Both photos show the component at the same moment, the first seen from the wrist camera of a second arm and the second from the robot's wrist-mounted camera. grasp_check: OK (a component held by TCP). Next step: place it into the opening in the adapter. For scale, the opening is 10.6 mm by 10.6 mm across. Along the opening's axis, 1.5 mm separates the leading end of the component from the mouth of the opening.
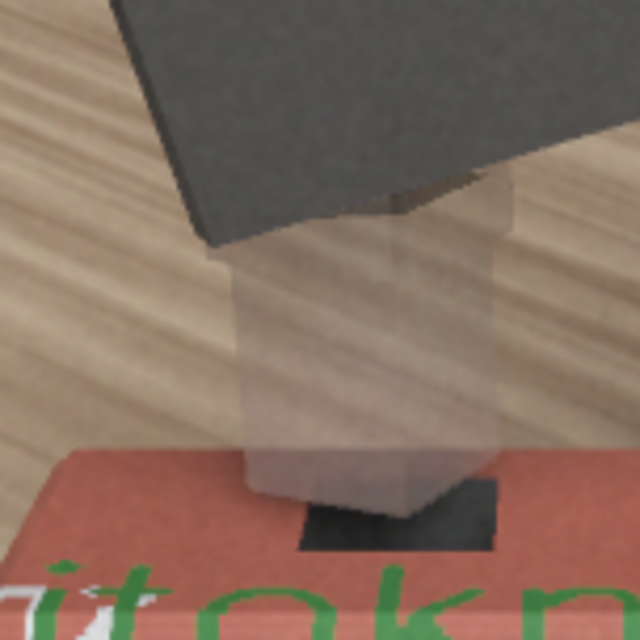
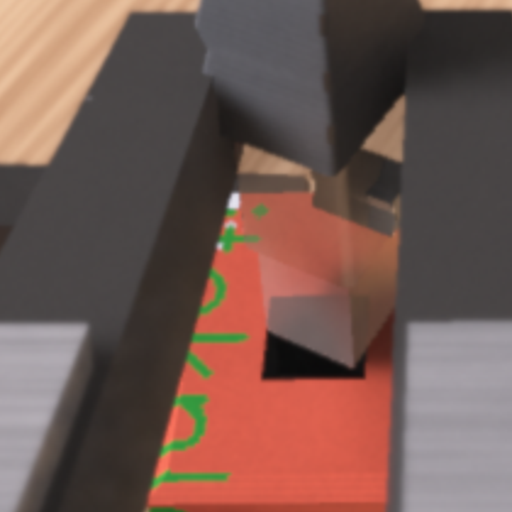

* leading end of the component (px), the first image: (375, 475)
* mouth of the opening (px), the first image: (401, 513)
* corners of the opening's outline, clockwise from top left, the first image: (315, 478), (499, 478), (494, 551), (296, 551)
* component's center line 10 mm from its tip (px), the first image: (365, 303)
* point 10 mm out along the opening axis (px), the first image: (397, 341)
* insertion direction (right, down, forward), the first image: [0.00, 0.92, 0.39]
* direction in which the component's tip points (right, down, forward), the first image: [0.03, 0.93, 0.38]
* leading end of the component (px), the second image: (335, 314)
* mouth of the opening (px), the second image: (316, 336)
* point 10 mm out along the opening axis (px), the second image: (309, 271)
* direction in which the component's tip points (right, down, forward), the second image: [0.01, 0.82, 0.57]
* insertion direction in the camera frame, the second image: [0.02, 0.81, 0.59]
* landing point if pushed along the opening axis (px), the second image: (336, 324)
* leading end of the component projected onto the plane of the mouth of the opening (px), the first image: (376, 500)

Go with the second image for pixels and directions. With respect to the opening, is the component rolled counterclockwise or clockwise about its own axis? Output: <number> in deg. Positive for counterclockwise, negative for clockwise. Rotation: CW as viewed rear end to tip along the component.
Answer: -27

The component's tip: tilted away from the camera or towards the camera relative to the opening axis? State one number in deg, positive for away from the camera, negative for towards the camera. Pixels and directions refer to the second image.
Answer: -1

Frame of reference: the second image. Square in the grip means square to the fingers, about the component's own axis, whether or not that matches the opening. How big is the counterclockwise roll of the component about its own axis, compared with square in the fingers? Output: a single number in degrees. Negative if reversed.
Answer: -27

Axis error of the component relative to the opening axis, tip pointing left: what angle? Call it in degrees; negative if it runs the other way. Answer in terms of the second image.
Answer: 1

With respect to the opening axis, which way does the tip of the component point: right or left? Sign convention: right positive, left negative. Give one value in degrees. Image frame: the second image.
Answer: -1

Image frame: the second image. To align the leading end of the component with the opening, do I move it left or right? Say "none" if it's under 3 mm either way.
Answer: none

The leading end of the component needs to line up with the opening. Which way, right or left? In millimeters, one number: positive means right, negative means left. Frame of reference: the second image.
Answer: -2.2

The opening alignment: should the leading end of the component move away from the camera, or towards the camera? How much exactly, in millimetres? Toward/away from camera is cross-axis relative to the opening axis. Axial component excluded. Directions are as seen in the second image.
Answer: towards, 1.2 mm

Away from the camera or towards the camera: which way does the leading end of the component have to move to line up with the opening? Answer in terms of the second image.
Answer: towards

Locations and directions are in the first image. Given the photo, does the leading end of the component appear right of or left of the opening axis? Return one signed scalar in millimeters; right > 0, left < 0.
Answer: -1.4

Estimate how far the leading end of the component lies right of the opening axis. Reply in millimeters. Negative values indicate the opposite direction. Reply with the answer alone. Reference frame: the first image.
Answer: -1.4
